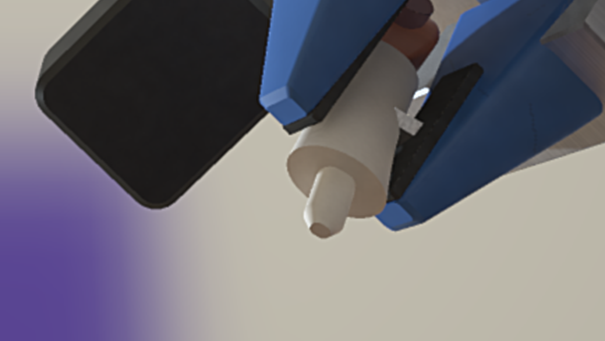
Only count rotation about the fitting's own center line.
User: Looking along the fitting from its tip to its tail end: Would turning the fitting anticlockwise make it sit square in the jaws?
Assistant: No
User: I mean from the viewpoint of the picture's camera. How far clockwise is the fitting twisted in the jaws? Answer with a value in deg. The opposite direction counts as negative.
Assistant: -17
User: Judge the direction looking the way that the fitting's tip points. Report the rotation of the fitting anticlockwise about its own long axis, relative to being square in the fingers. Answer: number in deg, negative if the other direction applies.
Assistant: -17
